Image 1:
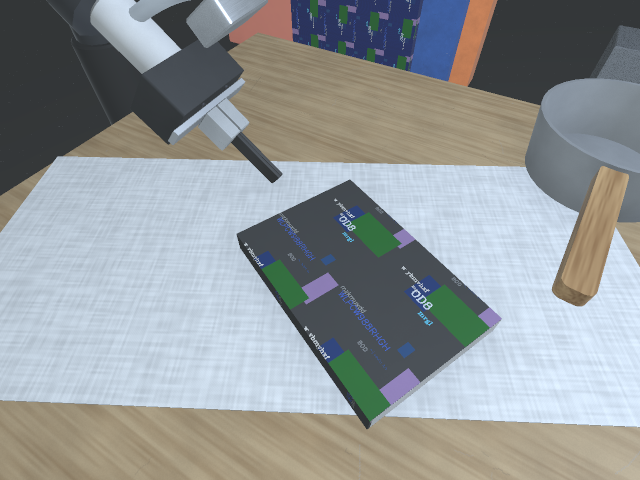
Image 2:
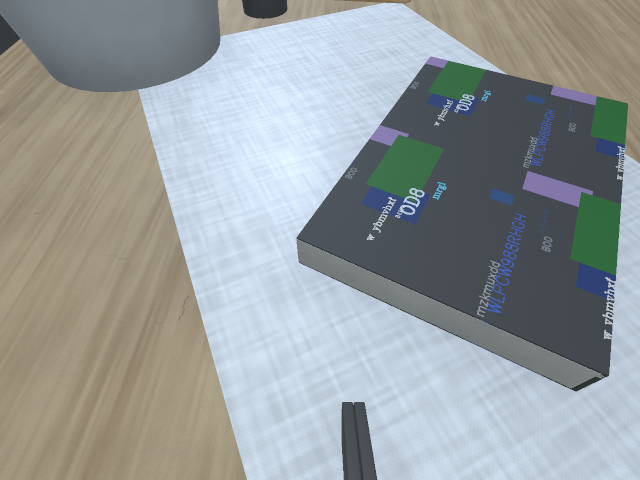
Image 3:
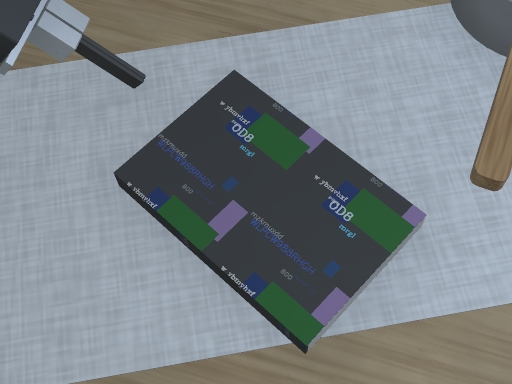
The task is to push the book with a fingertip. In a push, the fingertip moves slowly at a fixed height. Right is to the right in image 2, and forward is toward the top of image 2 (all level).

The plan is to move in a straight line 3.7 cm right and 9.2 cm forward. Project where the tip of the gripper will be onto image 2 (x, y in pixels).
(416, 217)

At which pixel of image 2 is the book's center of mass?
(481, 174)

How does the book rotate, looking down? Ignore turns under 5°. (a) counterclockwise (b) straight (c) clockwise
c
